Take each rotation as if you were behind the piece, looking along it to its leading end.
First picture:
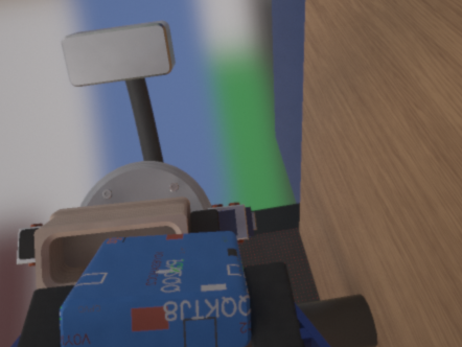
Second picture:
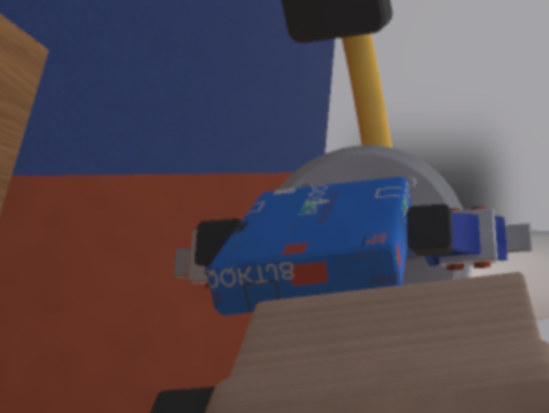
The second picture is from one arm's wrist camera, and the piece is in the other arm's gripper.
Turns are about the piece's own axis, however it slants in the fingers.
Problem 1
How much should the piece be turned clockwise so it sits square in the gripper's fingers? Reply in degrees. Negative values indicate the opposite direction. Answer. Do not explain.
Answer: -3
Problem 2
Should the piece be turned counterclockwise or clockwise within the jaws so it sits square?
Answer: Counterclockwise
